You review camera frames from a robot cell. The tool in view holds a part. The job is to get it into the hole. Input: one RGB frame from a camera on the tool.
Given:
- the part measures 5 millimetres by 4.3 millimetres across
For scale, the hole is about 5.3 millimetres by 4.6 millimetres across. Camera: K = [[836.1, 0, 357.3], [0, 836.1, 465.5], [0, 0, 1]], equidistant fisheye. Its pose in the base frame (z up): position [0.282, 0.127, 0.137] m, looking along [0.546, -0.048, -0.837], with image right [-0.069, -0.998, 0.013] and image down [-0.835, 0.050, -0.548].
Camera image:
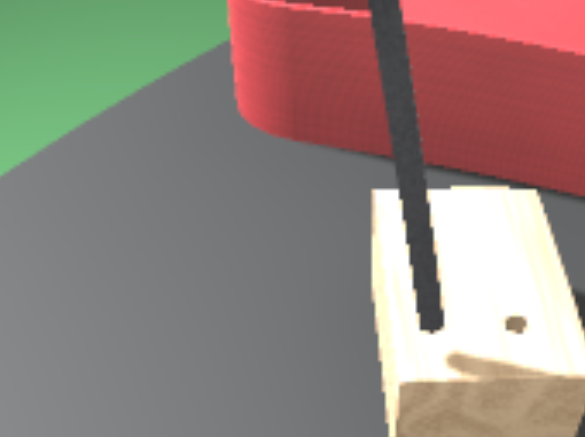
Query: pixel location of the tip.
(432, 326)
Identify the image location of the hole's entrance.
(516, 324)
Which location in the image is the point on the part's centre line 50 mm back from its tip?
(391, 42)
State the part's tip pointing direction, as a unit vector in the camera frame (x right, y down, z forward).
[0.16, 0.70, 0.69]
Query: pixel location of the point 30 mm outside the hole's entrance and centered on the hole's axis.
(545, 197)
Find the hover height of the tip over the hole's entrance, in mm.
7 mm
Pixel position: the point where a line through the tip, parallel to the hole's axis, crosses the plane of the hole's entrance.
(429, 351)
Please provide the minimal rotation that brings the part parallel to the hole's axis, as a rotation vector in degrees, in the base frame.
[9, -13, 0]
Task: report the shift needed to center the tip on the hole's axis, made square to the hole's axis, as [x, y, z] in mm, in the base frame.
[6.0, -17.1, 0.0]
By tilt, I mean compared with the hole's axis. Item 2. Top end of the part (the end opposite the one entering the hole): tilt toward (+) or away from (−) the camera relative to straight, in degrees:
-10°
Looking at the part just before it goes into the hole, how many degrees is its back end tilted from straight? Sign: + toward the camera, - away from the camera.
-10°
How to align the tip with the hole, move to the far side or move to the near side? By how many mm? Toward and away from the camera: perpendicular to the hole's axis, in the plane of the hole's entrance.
Far side, 11 mm
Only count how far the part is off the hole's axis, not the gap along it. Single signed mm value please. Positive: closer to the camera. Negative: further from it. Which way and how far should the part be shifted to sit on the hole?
-11
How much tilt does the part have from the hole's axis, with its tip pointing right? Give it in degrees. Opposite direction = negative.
12
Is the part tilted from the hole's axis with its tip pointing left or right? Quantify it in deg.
Right, 12 deg
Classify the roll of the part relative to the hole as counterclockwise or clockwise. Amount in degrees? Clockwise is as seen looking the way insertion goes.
Hard to tell from this view: somewhere between 37 deg clockwise and 4 deg counterclockwise. I'd look again from closer, or from another side.
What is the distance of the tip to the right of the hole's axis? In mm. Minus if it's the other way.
-15
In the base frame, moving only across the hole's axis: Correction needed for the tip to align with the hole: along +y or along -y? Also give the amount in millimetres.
-y, 17 mm
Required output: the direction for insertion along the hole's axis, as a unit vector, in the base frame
[0.00, 0.00, -1.00]
